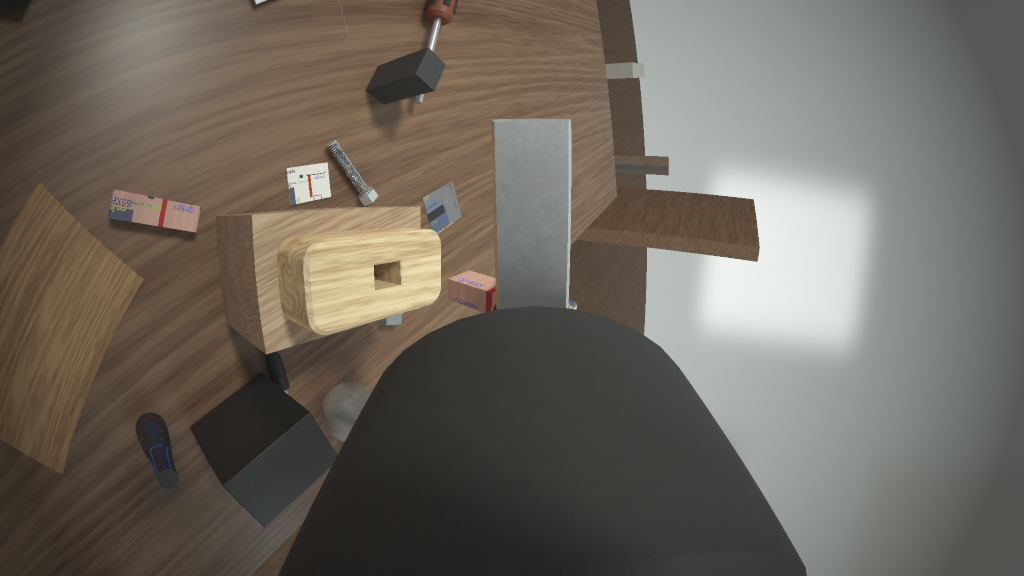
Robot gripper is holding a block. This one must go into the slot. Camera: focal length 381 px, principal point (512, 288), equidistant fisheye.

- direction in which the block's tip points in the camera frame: [-0.84, -0.26, 0.49]
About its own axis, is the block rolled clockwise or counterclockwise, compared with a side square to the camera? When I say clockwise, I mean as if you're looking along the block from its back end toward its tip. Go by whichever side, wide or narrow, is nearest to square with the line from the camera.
counterclockwise
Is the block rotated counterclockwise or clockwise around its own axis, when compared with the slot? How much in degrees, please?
counterclockwise, 7°
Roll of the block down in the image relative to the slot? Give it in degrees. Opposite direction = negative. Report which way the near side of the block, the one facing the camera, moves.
7
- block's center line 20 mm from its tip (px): (494, 296)
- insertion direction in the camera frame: [-0.85, -0.14, 0.51]
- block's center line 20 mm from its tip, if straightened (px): (494, 290)
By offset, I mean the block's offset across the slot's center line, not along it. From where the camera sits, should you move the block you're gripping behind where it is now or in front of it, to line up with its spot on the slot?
In front
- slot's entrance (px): (388, 275)
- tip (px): (457, 284)
